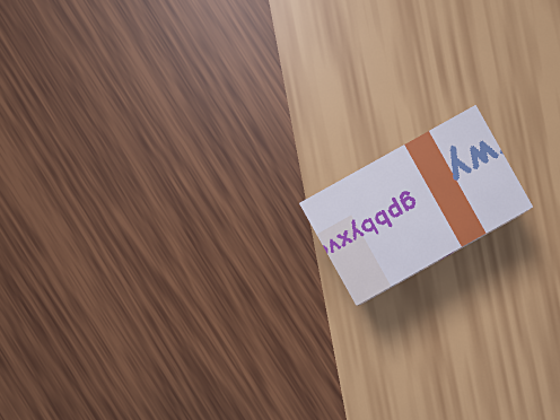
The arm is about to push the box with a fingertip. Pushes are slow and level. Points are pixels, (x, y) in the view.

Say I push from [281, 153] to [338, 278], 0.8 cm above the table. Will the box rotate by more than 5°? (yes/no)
yes

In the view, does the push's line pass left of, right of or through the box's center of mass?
Left of it

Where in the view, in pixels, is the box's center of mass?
[415, 209]

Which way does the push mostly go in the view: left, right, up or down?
down
